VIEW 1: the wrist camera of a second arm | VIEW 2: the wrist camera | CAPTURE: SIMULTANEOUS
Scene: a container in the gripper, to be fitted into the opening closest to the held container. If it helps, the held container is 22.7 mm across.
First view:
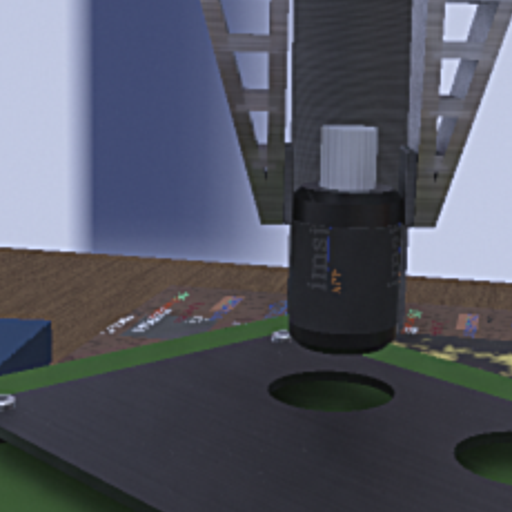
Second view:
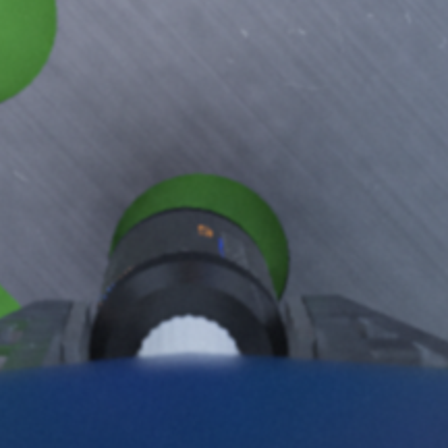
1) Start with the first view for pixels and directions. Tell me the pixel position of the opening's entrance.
(331, 390)
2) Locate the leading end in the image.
(341, 342)
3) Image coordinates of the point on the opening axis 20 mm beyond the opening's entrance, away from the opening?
(334, 297)
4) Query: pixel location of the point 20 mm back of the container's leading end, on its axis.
(345, 248)
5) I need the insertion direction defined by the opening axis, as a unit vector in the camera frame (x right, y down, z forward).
[-0.03, 0.98, 0.17]
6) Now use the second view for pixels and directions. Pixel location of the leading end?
(186, 283)
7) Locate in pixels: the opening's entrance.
(199, 262)
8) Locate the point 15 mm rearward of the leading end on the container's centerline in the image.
(187, 316)
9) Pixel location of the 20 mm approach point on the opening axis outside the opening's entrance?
(201, 302)
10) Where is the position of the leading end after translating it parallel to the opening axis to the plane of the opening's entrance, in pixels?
(186, 264)
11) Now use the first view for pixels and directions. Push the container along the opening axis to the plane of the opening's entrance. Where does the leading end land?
(340, 390)
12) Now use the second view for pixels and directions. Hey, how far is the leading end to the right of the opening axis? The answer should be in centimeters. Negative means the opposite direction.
-0.2
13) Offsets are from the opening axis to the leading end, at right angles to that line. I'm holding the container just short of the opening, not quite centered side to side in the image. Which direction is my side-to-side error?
Leftward.
